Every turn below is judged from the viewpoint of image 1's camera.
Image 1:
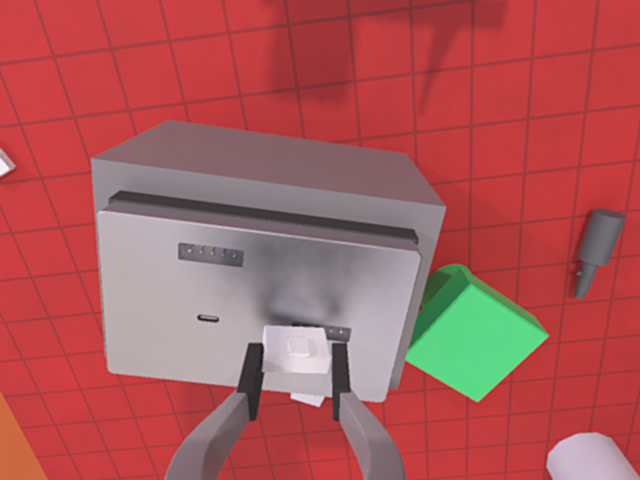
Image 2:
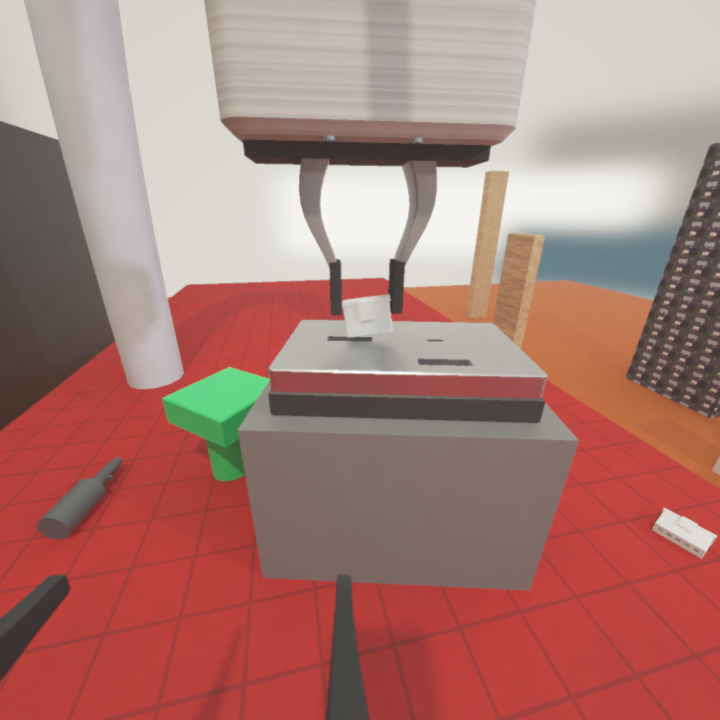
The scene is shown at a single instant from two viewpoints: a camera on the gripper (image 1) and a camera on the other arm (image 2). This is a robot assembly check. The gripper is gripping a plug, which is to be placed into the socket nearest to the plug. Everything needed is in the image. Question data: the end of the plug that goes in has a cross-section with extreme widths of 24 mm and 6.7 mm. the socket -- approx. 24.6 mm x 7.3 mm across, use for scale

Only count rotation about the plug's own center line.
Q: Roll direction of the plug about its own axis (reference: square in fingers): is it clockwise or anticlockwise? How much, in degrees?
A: Clockwise, 9°
